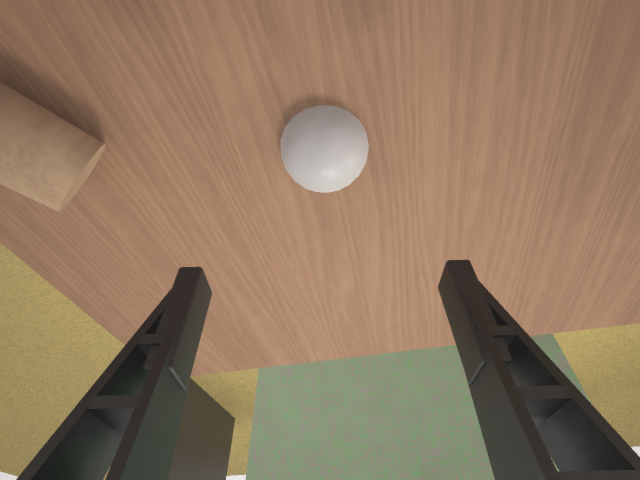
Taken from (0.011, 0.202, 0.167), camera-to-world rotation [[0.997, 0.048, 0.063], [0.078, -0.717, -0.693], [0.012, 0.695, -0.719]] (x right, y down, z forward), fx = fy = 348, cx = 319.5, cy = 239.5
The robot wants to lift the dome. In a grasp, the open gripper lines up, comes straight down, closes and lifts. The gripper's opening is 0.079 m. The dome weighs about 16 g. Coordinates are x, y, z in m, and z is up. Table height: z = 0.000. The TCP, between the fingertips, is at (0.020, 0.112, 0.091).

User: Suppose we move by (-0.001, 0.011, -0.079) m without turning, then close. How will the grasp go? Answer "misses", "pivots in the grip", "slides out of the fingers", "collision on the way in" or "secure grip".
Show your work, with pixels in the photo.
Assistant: Open fingertips: (238, 137) and (402, 132)
Their height above the table: 0.012 m
Way in: clear.
The fingers overlap it by 0.010 m from their tips.
They meet a corner or a slope.
That's too steep for friction to hold.
Answer: slides out of the fingers

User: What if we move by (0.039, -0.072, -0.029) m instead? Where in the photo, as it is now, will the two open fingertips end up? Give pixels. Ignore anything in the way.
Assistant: (310, 325) and (454, 322)

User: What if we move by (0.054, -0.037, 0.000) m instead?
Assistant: (350, 341) and (538, 337)

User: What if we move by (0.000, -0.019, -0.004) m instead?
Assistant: (217, 303) and (422, 298)

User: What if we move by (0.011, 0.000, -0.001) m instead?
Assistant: (242, 279) and (473, 273)

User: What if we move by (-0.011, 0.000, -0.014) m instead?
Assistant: (186, 249) and (402, 243)

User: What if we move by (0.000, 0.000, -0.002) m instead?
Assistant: (209, 276) and (440, 270)

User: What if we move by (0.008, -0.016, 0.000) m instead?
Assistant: (235, 308) and (447, 303)
